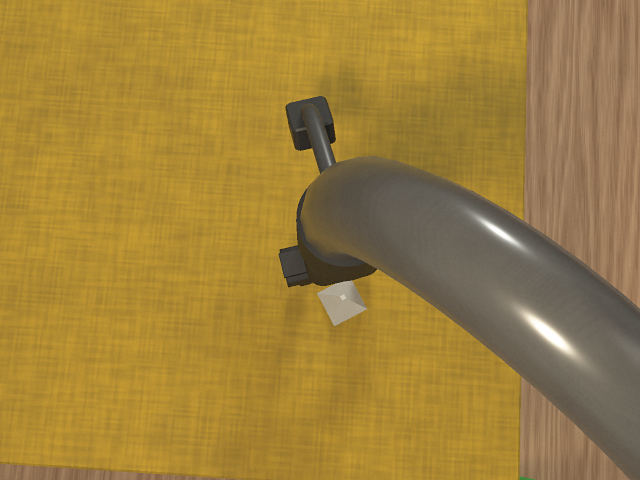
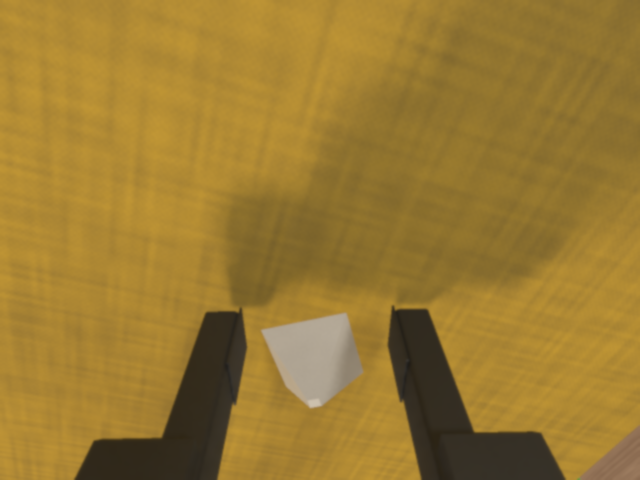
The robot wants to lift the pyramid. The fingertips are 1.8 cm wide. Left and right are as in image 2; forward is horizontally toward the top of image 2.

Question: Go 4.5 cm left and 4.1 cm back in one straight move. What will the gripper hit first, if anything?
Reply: The pyramid
